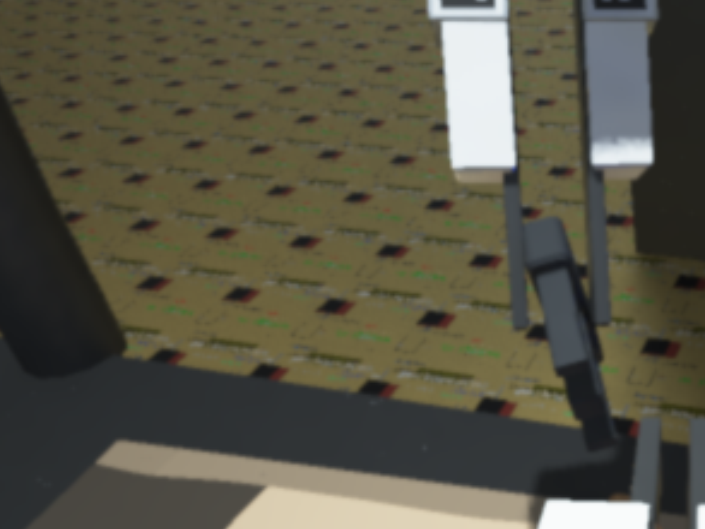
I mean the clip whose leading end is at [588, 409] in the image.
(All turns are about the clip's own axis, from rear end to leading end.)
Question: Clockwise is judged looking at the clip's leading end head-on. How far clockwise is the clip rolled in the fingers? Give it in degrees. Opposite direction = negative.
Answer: -14
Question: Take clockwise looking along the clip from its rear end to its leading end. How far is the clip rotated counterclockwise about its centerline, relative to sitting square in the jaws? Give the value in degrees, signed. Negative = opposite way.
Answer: -14
